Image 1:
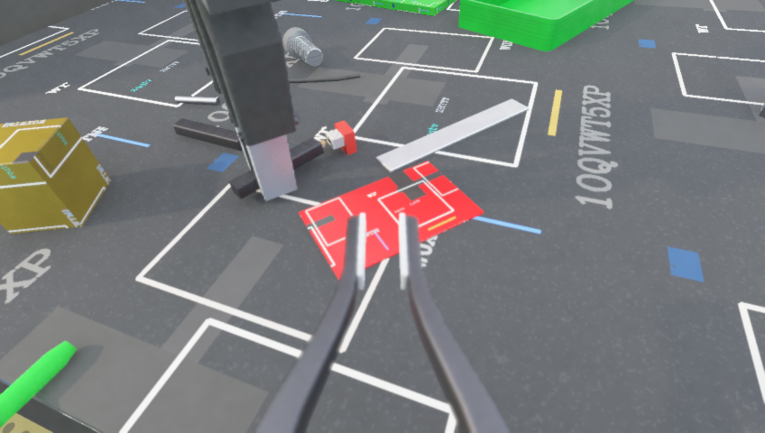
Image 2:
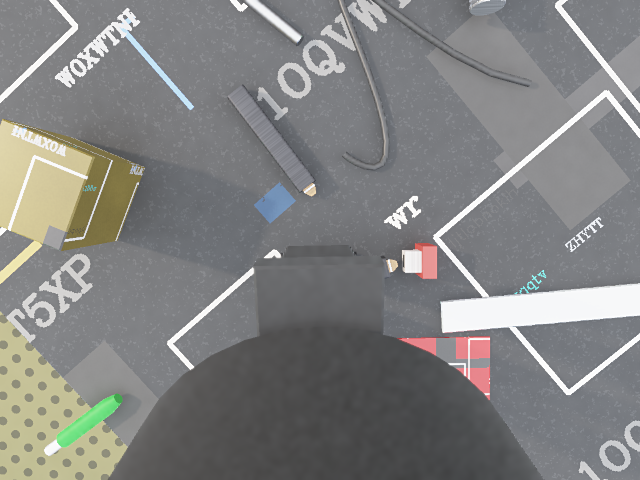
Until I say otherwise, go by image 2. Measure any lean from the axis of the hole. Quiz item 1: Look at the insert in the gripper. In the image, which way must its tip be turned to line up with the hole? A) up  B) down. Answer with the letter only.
B
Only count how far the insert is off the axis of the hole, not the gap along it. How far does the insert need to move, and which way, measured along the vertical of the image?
1 mm toward the top
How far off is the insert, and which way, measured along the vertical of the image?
1 mm toward the bottom
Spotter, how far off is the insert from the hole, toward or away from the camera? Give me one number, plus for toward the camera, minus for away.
+1 mm
